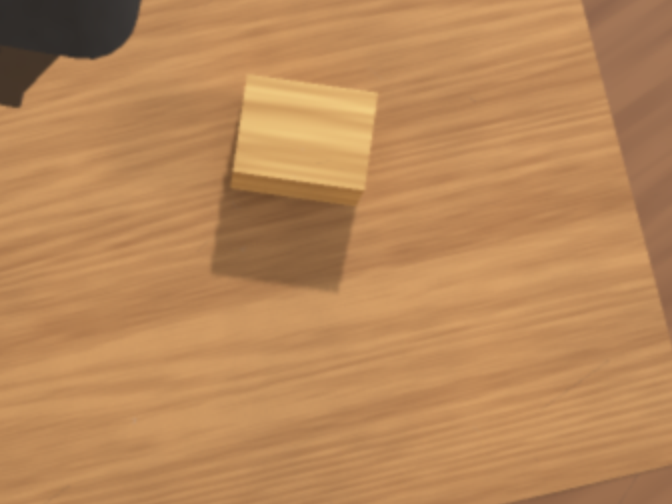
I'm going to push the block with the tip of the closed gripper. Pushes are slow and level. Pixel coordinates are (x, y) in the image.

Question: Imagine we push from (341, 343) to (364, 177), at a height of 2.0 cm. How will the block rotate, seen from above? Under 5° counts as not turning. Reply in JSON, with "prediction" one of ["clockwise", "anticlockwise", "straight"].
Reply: {"prediction": "anticlockwise"}
